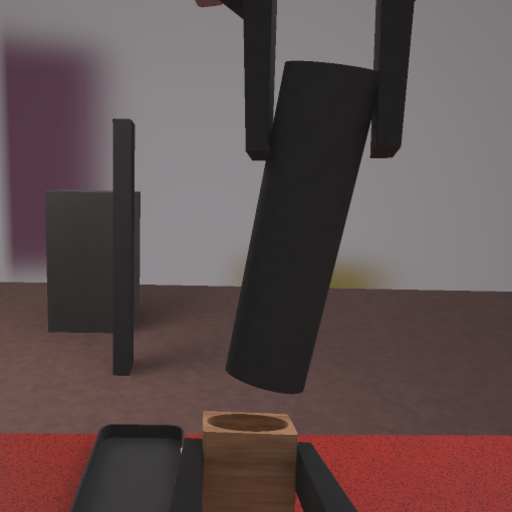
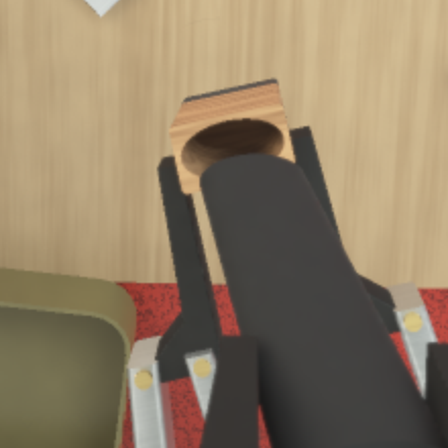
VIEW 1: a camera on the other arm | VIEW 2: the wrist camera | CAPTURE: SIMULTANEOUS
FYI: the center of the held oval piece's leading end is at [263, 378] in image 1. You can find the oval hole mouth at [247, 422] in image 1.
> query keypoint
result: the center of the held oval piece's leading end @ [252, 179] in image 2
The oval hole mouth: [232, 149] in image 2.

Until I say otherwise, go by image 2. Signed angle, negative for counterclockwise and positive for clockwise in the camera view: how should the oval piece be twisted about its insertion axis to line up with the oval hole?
-14.4°

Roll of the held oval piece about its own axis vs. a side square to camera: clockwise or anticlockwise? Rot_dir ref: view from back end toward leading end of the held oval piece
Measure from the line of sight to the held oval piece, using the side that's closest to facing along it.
clockwise

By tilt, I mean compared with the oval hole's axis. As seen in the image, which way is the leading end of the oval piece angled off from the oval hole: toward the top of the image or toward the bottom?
top

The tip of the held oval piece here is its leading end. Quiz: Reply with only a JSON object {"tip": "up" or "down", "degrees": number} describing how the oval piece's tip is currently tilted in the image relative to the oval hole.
{"tip": "up", "degrees": 12.1}

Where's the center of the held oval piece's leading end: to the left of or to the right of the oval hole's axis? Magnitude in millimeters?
right, 4.9 mm

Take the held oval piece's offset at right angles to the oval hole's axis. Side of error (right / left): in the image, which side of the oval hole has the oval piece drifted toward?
Right

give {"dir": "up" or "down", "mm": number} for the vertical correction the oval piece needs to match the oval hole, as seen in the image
{"dir": "up", "mm": 3.8}

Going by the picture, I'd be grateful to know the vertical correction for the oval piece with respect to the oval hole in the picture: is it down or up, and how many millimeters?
Up, 3.8 mm

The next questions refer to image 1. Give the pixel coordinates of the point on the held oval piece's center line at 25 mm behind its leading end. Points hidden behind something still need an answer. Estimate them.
[280, 303]

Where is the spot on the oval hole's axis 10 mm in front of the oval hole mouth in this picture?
[248, 391]

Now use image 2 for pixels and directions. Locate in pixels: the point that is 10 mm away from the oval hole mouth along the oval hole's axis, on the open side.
[231, 158]

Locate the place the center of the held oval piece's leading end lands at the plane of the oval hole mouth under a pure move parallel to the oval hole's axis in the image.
[252, 164]

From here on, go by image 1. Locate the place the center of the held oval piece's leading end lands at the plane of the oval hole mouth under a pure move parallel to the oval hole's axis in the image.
[262, 428]
